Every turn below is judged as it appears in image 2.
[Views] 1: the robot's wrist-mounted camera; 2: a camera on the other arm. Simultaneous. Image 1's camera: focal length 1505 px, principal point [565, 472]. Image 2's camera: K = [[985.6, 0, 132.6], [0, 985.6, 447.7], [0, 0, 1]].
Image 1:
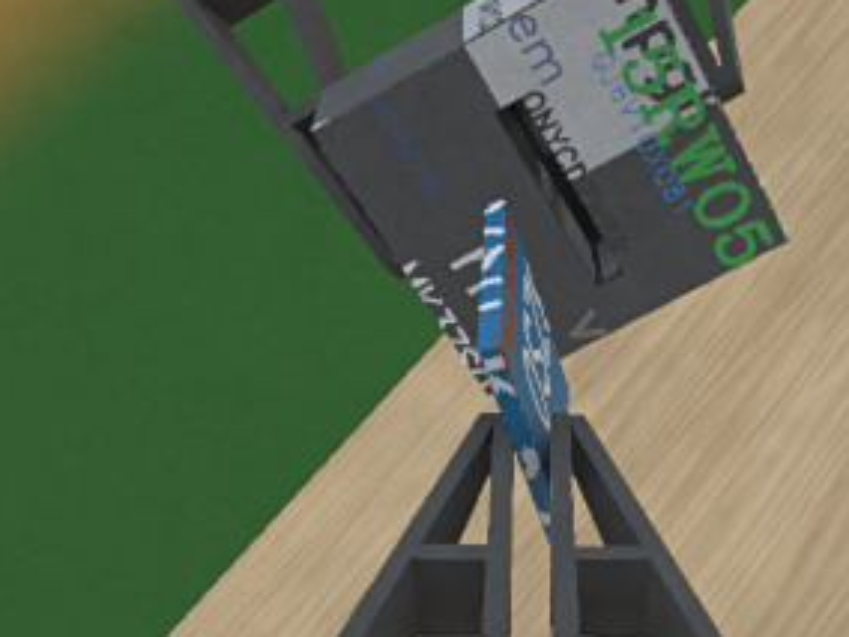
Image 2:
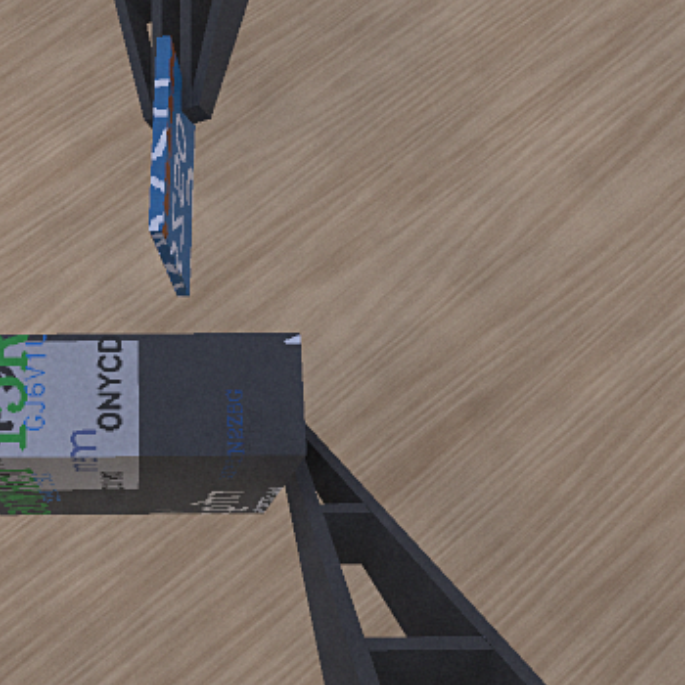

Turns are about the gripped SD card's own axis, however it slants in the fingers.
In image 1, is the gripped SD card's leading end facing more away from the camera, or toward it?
Away
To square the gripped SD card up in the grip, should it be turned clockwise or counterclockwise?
Counterclockwise
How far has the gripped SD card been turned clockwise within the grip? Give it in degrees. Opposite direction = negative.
17
